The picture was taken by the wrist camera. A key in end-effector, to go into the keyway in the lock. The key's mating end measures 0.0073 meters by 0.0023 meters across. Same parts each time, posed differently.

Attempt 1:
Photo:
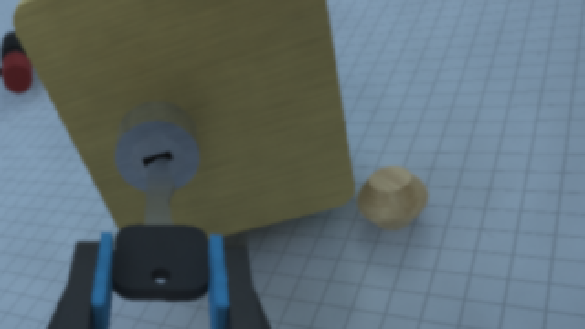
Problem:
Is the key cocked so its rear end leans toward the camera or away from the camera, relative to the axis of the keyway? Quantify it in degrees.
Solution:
0°
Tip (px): x=162, y=162
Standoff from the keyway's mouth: 0 mm

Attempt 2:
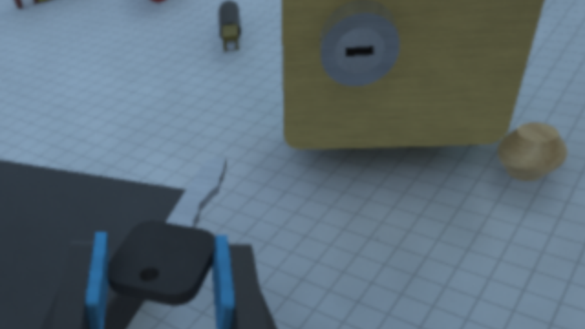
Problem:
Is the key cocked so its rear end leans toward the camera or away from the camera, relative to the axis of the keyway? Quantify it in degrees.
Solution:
1° away
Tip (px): x=222, y=161
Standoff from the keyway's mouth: 46 mm

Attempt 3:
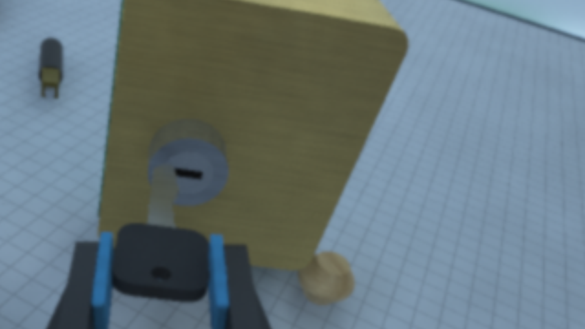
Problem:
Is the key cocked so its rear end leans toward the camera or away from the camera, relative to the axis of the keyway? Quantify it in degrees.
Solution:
3° toward
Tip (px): x=167, y=168
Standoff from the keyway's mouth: 4 mm

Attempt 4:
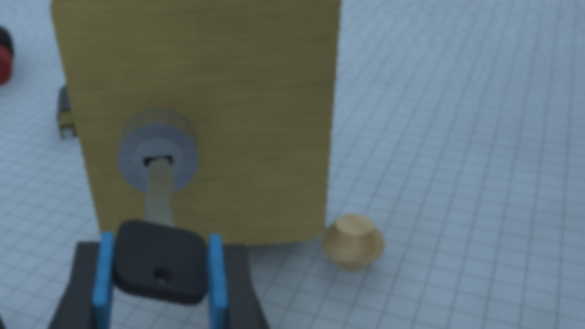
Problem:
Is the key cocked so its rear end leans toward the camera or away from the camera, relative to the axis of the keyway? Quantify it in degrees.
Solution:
4° away
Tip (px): x=163, y=162
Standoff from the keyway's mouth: 6 mm

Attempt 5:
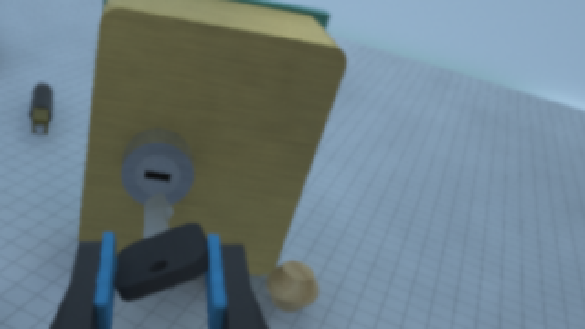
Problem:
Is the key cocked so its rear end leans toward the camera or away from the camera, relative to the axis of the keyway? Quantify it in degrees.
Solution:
9° toward
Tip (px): x=159, y=196
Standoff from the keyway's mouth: 20 mm

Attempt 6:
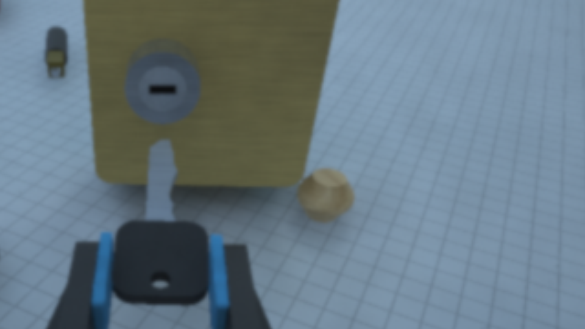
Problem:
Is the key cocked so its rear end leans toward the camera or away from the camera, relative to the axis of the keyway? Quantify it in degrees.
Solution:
11° away
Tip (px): x=165, y=143
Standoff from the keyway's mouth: 28 mm

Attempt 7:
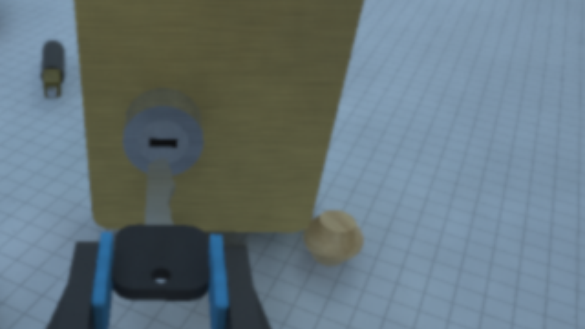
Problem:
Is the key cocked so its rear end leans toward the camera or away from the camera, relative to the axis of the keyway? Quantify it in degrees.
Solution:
0°
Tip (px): x=162, y=162
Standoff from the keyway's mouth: 9 mm

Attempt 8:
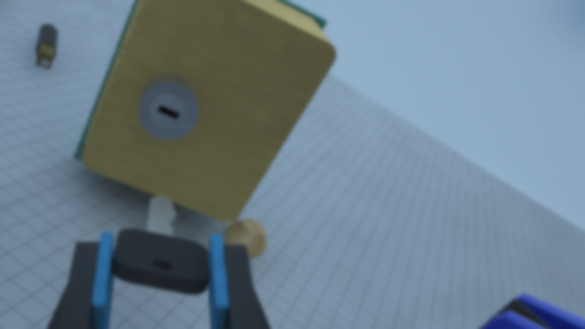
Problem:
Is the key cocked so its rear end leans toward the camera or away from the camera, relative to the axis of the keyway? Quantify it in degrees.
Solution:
12° toward
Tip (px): x=164, y=200
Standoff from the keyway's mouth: 64 mm
